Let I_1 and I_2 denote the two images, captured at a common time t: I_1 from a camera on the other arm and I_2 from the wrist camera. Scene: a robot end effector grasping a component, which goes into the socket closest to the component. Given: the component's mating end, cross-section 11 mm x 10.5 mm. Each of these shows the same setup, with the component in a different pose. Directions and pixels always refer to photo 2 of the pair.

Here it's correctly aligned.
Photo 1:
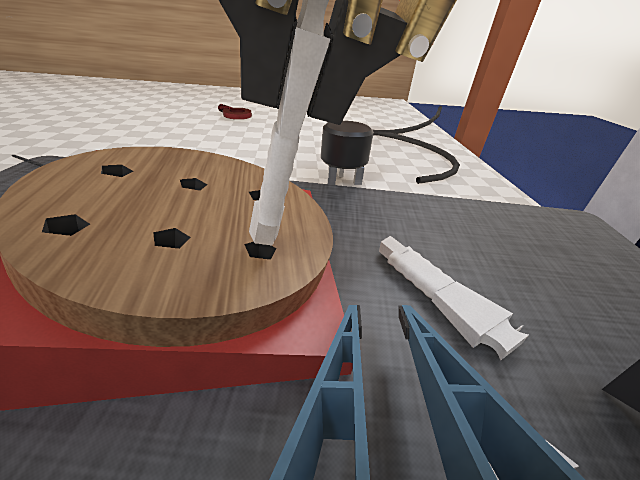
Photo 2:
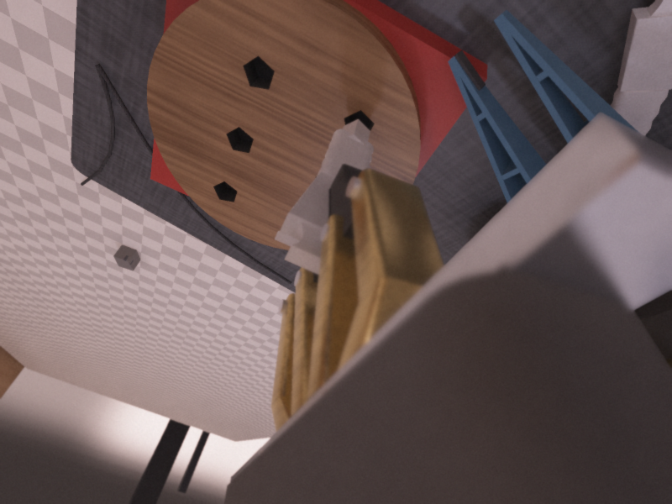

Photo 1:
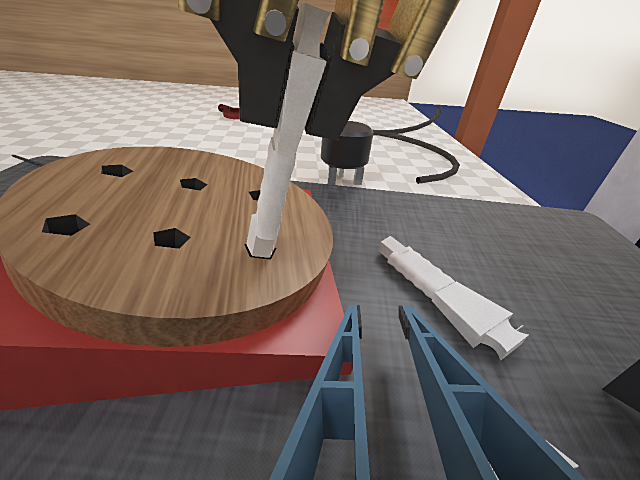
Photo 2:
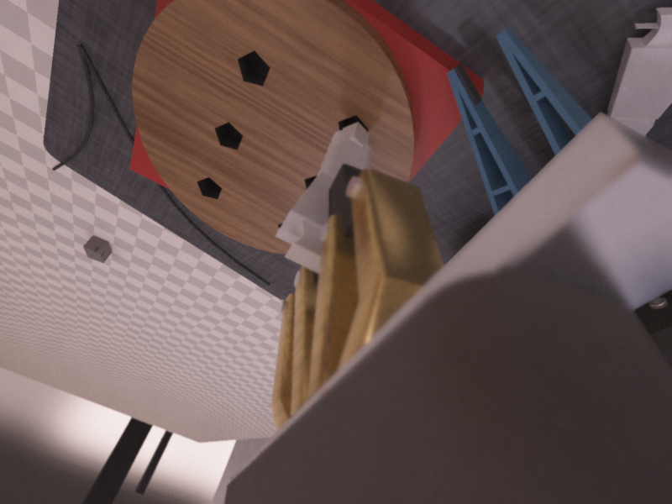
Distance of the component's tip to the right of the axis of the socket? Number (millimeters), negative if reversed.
1.7
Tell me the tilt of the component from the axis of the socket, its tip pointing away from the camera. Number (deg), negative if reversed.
0
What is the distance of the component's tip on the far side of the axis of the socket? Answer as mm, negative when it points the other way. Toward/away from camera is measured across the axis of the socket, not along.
0.6
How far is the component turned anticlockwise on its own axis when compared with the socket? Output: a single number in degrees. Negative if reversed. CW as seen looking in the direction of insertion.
2
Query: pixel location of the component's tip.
(355, 134)
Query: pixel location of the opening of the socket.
(352, 130)
